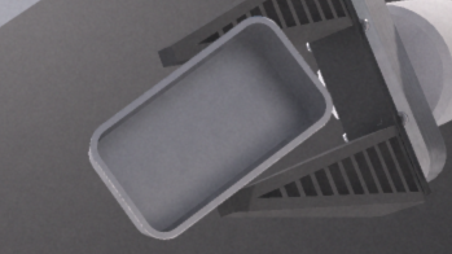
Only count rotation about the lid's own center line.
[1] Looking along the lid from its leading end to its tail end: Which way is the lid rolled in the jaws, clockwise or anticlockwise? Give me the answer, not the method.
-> anticlockwise

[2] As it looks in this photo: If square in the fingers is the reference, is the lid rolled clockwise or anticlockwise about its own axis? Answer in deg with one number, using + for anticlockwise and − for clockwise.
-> 16

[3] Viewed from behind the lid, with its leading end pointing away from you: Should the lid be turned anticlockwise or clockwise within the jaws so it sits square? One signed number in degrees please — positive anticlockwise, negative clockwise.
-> 16

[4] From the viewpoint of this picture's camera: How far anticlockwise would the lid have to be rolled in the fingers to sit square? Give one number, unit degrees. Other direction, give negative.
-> -16
